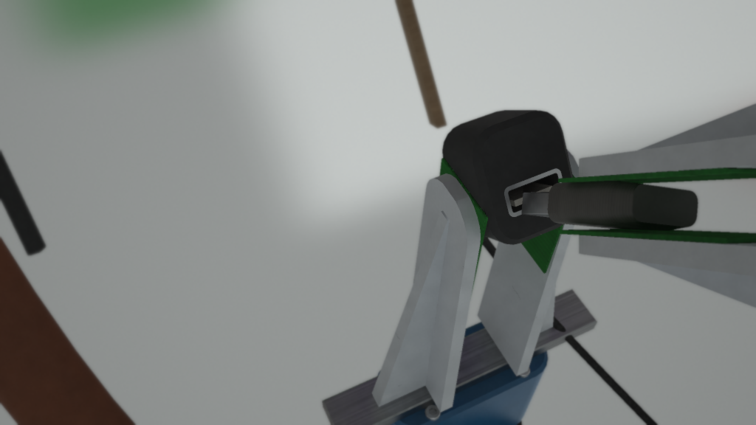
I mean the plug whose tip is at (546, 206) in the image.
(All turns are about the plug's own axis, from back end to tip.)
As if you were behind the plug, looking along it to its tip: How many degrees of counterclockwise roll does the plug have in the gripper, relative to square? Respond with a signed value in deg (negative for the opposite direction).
-5.7
